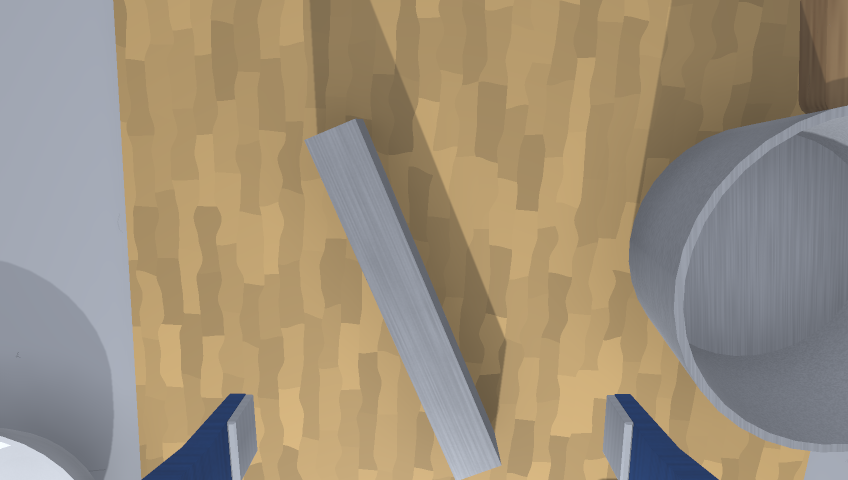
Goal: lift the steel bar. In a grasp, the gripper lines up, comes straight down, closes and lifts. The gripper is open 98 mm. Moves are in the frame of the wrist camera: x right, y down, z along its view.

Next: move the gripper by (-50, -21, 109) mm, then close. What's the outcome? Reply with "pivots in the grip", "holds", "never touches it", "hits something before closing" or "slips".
hits something before closing

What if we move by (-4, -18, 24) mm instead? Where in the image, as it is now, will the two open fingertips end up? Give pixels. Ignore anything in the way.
(266, 341) and (567, 341)

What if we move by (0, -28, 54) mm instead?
(299, 301) and (556, 301)
